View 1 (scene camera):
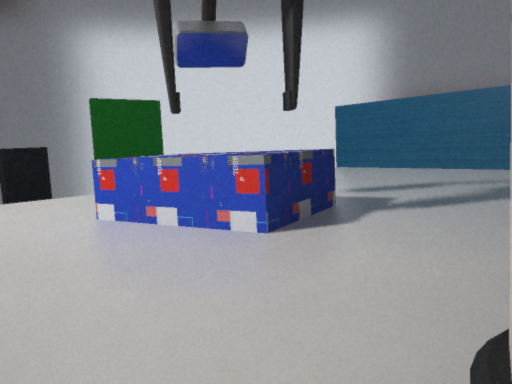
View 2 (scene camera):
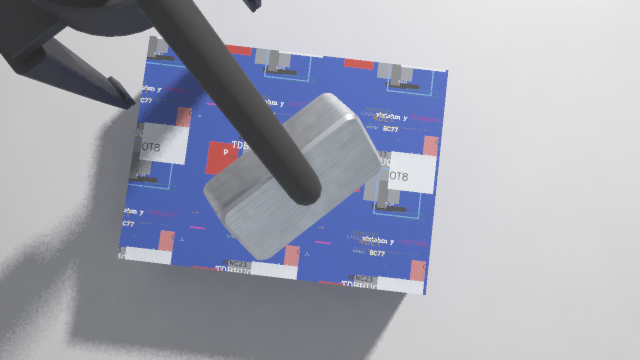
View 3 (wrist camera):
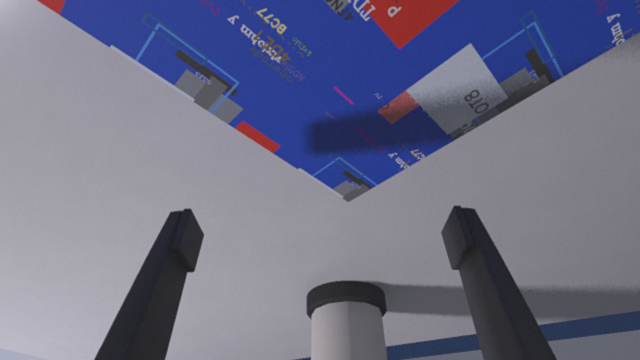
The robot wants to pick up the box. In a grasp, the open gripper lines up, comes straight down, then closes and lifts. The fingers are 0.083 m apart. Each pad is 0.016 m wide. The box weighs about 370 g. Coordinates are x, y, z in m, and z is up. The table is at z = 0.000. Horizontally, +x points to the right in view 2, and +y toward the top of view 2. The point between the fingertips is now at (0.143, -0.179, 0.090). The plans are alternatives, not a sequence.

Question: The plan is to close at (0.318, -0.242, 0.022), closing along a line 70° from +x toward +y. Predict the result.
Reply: The fingers miss it, and close on air.

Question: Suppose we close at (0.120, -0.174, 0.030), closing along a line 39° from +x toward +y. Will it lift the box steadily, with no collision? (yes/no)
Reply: no
